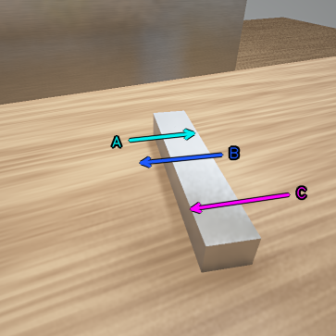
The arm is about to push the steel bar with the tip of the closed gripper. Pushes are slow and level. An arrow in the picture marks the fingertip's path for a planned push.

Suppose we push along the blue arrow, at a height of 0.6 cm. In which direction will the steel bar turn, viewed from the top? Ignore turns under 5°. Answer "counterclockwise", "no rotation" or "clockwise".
counterclockwise

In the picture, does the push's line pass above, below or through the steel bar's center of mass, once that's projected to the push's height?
Above it

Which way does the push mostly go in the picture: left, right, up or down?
left

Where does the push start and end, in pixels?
From [221, 154] to [141, 162]
